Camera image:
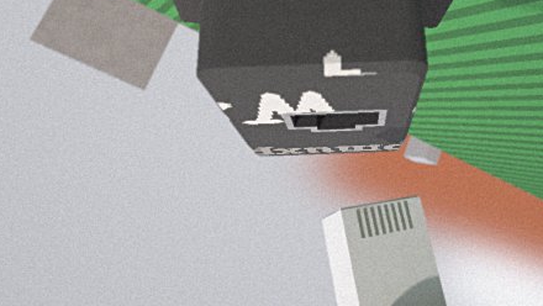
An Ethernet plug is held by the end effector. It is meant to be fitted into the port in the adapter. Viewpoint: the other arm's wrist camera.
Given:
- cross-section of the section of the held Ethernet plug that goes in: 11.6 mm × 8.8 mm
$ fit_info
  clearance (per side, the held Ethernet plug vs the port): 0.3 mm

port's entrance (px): (335, 119)

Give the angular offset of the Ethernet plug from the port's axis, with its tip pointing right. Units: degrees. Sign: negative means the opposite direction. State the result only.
-10

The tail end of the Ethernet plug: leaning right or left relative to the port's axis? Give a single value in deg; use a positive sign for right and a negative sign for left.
10
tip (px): (370, 206)
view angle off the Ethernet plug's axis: 84°
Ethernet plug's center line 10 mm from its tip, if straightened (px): (374, 288)
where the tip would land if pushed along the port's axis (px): (366, 117)

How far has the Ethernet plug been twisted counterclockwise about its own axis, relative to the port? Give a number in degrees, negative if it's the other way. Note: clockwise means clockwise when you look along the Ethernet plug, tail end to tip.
-24
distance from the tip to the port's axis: 4 mm
